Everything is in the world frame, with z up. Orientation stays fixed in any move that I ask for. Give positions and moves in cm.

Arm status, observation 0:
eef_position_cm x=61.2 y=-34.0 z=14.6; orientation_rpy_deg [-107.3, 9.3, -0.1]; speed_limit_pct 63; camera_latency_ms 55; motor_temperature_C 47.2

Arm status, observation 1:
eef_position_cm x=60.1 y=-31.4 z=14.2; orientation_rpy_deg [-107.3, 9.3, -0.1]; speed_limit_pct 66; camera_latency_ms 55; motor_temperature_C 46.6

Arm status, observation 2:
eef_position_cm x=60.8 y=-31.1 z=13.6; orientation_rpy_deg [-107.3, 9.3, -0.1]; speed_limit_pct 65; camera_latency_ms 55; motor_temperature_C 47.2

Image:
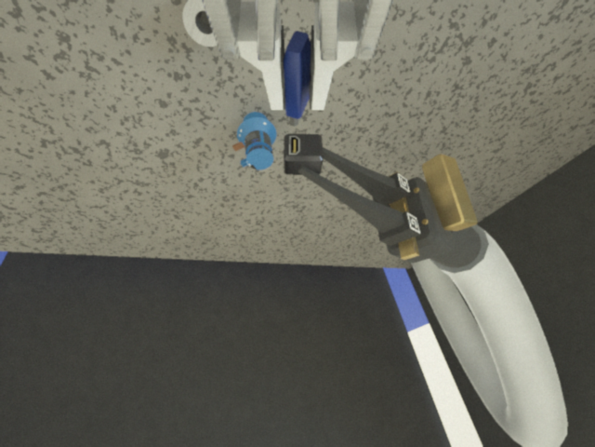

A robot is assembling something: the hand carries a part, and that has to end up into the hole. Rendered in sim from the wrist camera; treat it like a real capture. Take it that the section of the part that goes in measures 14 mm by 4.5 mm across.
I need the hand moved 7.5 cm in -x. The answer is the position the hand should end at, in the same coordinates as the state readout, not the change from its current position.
x=53.3 y=-31.1 z=13.6
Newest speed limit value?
65%
